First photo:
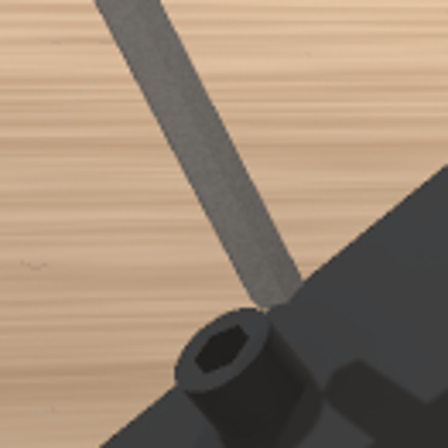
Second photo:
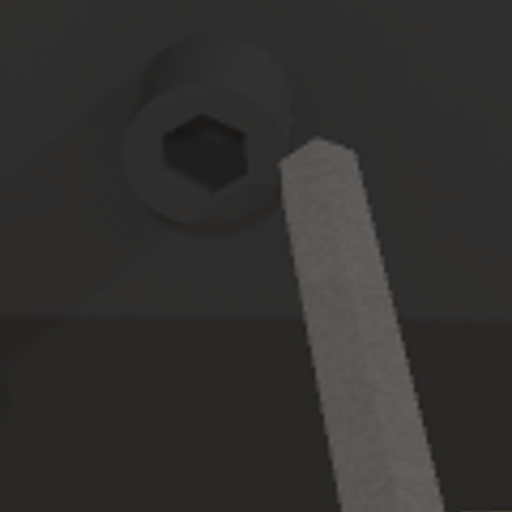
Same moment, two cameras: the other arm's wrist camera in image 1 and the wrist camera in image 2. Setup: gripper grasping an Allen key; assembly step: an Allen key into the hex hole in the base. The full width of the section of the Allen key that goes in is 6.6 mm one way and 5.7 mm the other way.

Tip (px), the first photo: [278, 292]
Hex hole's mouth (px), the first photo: [221, 349]
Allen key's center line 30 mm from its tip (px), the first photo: [164, 72]
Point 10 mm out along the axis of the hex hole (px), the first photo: [170, 288]
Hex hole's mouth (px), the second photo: [204, 155]
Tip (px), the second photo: [318, 172]
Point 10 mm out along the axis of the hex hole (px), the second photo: [190, 226]
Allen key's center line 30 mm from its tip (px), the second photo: [369, 407]
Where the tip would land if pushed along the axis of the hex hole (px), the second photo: [319, 161]
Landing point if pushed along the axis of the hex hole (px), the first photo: [286, 302]
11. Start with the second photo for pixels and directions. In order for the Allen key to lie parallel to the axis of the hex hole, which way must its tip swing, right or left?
Right
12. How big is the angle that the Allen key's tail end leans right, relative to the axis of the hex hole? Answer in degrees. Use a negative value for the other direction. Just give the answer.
10
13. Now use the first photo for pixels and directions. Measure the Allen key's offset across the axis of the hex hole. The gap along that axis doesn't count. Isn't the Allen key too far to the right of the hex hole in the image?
Yes
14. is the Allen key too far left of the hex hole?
no
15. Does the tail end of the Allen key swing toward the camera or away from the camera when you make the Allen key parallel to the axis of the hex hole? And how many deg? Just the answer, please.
0°
